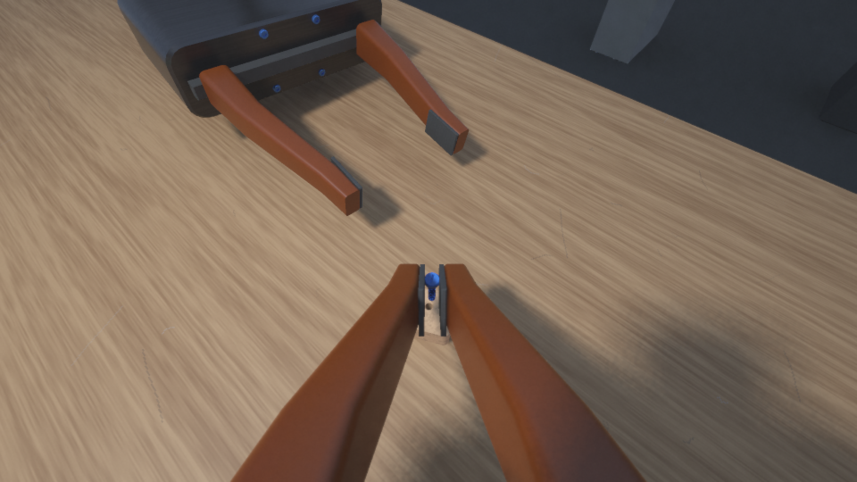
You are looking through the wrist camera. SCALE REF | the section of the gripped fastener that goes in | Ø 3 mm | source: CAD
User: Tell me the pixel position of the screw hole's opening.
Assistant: [429, 305]
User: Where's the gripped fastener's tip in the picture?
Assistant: [431, 297]
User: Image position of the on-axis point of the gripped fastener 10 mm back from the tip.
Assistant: [431, 286]
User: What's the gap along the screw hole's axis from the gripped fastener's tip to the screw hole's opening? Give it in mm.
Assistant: 23 mm
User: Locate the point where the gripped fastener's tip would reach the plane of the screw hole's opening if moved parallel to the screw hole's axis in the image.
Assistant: [431, 318]
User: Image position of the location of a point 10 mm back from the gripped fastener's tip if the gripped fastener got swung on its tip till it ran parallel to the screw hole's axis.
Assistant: [431, 286]
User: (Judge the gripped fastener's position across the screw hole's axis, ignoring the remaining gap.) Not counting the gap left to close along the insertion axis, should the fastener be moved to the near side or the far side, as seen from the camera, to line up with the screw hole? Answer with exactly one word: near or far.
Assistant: far
